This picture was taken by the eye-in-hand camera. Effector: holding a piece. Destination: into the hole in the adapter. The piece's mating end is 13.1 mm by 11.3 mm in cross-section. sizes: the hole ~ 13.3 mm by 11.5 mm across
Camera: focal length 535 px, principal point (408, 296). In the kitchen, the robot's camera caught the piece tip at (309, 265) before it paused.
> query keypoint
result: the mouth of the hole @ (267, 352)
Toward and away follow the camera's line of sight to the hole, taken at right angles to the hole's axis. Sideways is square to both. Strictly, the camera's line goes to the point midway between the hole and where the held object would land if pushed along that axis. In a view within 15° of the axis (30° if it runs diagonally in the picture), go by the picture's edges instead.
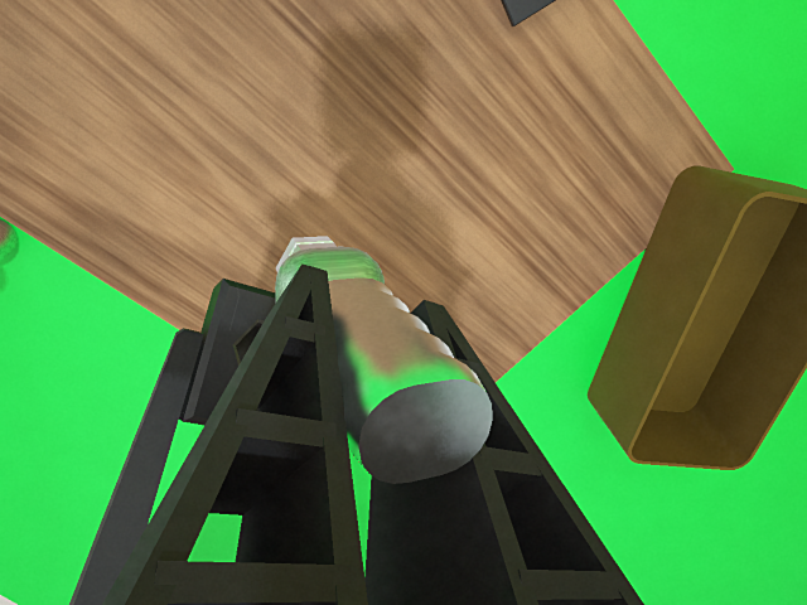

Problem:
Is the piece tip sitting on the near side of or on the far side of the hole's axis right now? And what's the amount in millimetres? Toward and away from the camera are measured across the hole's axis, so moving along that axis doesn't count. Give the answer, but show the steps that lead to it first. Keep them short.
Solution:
Leading end at (309, 265), hole at (267, 352)
Gap along the axis ≈ 18.1 mm
Pushed straight in, it lands at (285, 280)
Its miss has a component of 45.4 px to the far side
Scale that way ≈ 4.58 px/mm
Offset = 45.4 / 4.58 = 9.9 mm
So: 9.9 mm to the far side

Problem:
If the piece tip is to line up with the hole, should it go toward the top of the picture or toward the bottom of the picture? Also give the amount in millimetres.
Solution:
12.8 mm down

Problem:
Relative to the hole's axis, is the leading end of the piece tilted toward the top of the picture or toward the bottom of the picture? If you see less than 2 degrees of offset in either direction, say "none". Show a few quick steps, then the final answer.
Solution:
Leading end at (309, 265)
50 mm back along its center line: (403, 396)
If it were straight, that would be at (448, 178)
The difference has a component of 182.2 px toward the bottom of the picture
At about 9.13 px/mm, that's 182.2 / 9.13 = 20.0 mm
Its tail end leans asin(20.0 / 50) = 24° that way, so its leading end points toward the top of the picture
So: up

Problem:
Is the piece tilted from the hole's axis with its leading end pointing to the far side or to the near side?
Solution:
far side

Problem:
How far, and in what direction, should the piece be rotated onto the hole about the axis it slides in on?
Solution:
22 degrees clockwise

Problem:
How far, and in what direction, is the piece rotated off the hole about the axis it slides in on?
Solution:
22 degrees counterclockwise

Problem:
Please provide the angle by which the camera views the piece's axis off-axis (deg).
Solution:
20

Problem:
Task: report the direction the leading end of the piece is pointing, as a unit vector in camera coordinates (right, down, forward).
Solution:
[-0.36, -0.34, 0.87]

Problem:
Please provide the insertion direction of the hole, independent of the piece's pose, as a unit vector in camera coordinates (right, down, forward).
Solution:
[-0.46, 0.14, 0.88]
